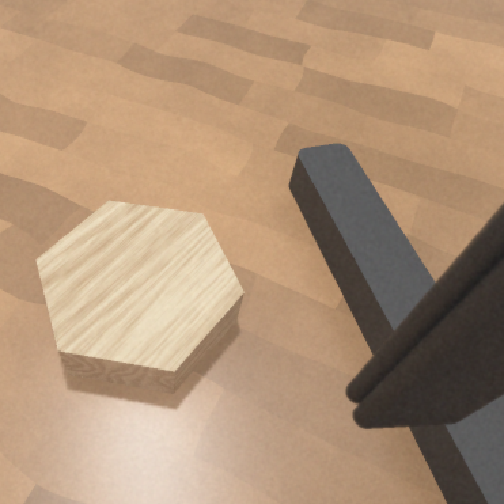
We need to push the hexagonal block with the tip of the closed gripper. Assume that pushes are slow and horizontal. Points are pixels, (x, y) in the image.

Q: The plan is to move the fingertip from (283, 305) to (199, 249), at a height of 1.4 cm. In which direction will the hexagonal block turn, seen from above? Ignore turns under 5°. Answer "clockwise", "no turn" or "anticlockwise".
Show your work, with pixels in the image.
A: In the image, it goes mostly left.
The center of mass is at (138, 290). Projected to the push's height, it's at (138, 284).
The push's line passes above the center of mass.
Pushing left, above the center of mass, turns it counterclockwise.
Answer: anticlockwise
